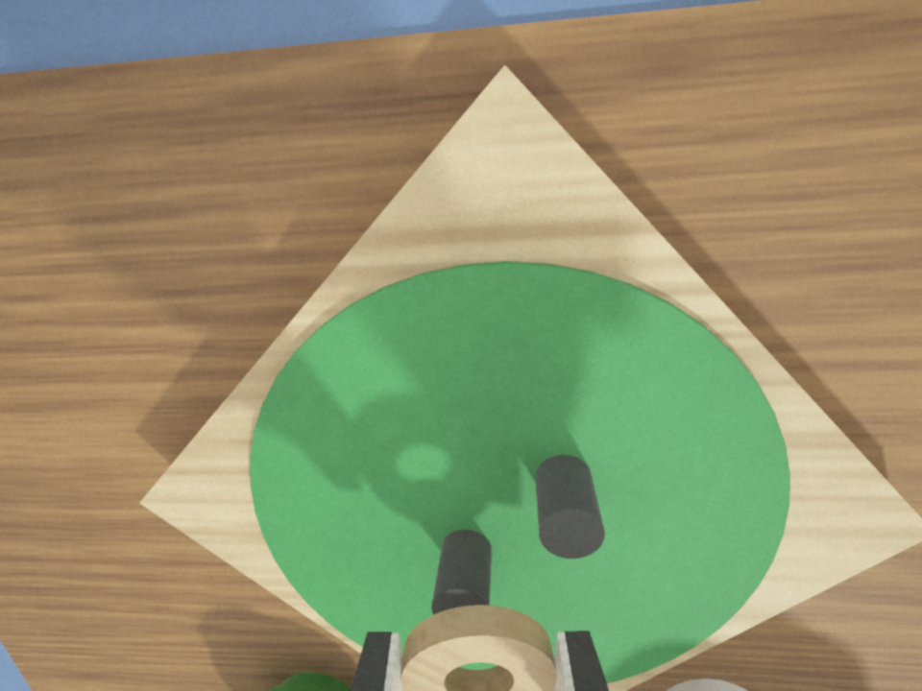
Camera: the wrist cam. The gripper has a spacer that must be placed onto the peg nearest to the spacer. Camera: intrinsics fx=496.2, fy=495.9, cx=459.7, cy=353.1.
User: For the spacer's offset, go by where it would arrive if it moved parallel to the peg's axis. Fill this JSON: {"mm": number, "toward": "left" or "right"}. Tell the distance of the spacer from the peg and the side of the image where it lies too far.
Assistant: {"mm": 5, "toward": "right"}

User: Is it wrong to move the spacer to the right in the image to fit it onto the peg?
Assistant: Yes

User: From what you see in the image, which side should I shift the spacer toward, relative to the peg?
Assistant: The left

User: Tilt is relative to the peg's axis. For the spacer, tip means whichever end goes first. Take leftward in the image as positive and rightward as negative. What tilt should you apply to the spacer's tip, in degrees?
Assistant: -6.8°

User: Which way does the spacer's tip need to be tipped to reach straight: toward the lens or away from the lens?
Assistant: Away from the lens, by 4.8°.

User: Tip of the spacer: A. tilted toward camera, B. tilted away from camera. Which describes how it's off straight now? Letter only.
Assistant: A

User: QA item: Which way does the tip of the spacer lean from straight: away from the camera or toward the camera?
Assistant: The tip leans 4.8° toward the camera.
